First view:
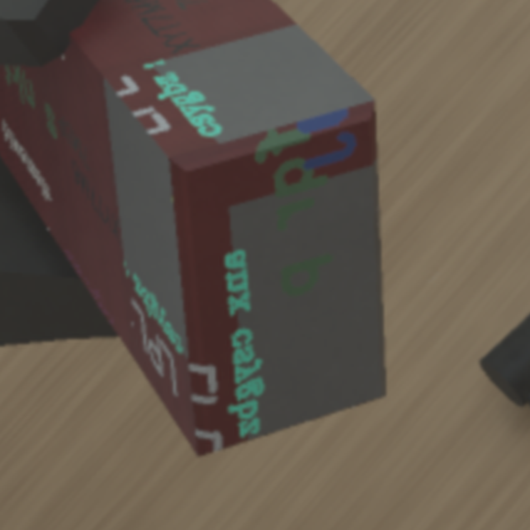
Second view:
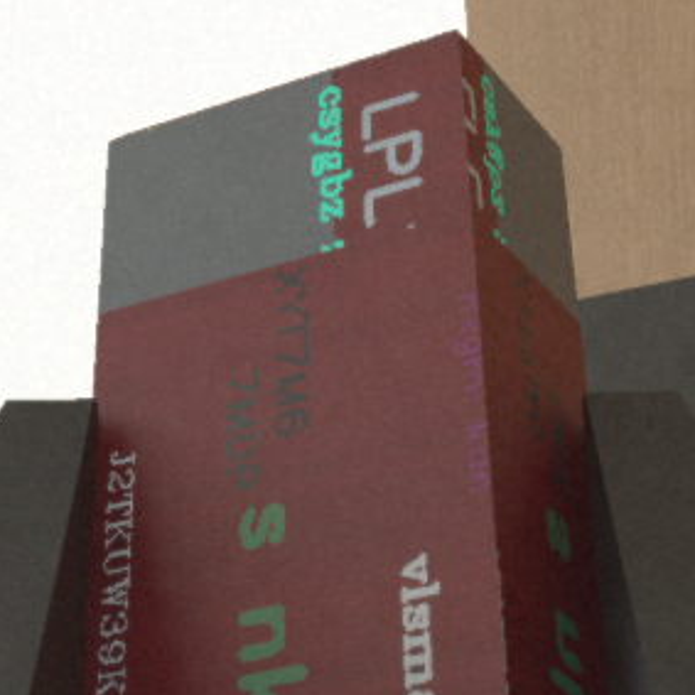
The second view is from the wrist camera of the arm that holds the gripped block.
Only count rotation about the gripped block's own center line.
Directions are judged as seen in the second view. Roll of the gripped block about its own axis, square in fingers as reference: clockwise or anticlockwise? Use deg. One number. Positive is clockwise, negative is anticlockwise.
-26.8

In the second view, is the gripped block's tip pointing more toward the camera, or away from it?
Away

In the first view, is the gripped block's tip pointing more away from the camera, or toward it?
Toward

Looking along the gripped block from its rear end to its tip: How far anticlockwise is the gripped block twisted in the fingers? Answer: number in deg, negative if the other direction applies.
+26.8
